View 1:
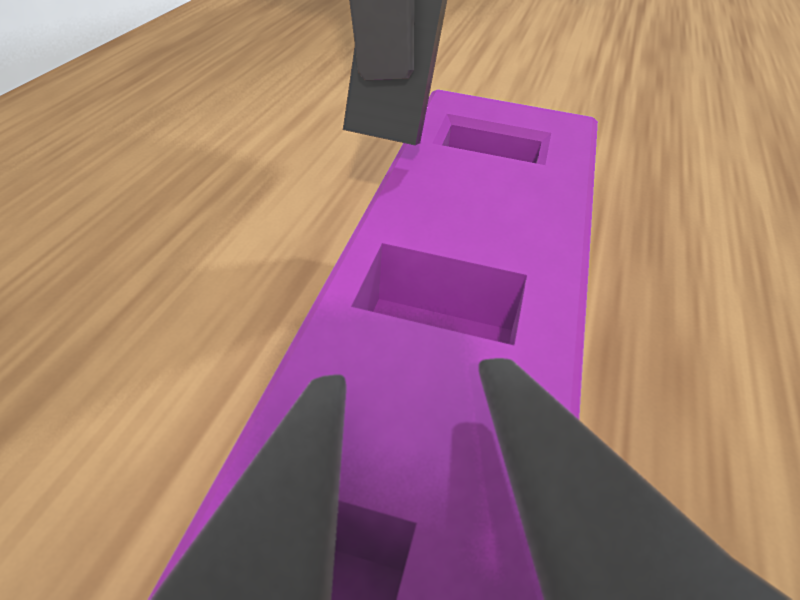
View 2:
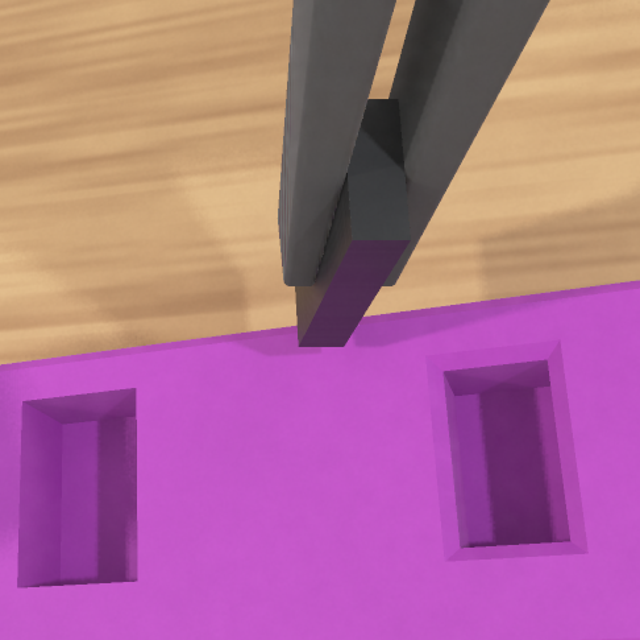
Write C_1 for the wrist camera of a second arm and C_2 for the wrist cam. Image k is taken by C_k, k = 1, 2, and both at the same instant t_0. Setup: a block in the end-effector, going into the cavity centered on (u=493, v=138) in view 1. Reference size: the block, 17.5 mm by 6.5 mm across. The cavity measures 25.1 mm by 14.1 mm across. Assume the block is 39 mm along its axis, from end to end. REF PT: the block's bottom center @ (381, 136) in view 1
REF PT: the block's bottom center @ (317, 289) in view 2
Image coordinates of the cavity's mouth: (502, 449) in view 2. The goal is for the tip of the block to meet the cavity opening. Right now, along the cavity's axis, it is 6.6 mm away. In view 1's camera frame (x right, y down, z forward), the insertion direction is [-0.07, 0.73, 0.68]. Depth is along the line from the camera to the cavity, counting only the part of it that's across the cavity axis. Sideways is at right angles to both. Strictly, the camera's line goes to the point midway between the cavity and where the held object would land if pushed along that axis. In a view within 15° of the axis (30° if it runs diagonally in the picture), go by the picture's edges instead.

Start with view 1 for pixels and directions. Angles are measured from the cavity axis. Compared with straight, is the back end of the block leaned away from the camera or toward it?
Away from the camera
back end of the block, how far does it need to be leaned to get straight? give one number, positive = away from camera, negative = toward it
-22°
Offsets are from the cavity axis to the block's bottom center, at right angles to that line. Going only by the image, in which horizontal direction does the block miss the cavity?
Leftward
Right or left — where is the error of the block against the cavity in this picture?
Left
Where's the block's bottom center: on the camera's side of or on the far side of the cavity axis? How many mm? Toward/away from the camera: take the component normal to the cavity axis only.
Camera's side, 18.4 mm
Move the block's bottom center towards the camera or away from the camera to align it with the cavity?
Away
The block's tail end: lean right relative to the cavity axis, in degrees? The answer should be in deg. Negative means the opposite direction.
5
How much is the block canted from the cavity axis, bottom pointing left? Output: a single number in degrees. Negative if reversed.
5
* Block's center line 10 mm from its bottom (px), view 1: (389, 92)
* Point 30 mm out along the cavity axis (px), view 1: (515, 18)
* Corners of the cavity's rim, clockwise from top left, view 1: (452, 117), (543, 134), (538, 159), (441, 141)
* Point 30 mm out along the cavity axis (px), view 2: (479, 390)
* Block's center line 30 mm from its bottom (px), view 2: (360, 200)
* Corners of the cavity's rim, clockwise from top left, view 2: (441, 367), (546, 355), (570, 539), (458, 545)
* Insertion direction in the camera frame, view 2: [0.37, 0.30, 0.88]
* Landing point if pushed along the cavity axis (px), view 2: (327, 304)
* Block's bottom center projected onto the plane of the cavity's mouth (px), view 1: (380, 161)
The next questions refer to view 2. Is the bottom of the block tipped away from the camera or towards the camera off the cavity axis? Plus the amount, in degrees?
Away, 10°
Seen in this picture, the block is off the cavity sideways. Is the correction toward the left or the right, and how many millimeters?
Toward the right, 11.4 mm
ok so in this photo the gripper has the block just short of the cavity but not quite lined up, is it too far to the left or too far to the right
too far to the left
